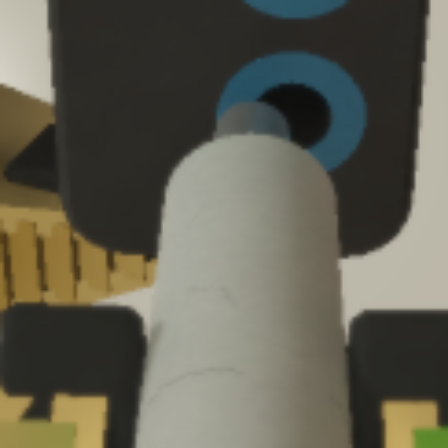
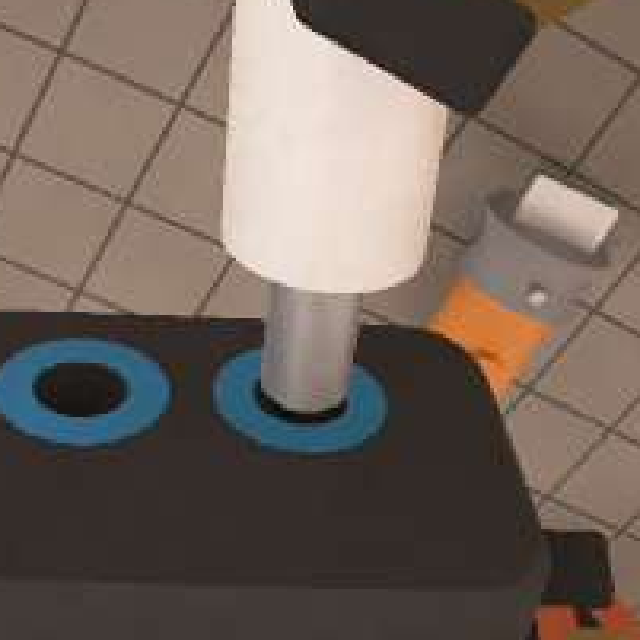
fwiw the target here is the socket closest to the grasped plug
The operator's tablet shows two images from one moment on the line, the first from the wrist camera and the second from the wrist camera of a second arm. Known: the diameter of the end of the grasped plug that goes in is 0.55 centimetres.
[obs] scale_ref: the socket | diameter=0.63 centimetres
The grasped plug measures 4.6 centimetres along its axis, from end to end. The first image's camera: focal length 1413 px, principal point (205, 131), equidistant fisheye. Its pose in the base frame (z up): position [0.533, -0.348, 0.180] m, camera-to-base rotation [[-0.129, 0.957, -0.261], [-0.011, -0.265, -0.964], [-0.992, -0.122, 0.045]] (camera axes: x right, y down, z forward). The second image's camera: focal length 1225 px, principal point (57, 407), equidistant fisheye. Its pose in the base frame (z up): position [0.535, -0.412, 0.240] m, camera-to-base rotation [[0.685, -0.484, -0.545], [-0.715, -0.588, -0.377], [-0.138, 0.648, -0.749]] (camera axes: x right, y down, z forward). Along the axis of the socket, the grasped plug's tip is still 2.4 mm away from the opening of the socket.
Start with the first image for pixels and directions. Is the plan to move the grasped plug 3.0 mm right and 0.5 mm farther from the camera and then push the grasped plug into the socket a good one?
Yes. It's already straight, so go ahead.
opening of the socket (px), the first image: (291, 117)
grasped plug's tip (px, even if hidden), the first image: (252, 128)
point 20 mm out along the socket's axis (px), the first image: (296, 272)
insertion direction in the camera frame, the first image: [0.03, -0.51, 0.86]
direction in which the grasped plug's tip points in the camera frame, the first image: [0.04, -0.50, 0.87]
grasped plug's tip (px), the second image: (303, 393)
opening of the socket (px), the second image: (300, 396)
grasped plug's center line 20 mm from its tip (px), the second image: (339, 92)
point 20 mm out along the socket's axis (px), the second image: (339, 111)
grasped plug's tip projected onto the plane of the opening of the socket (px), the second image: (298, 424)
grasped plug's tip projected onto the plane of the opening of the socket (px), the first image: (252, 112)
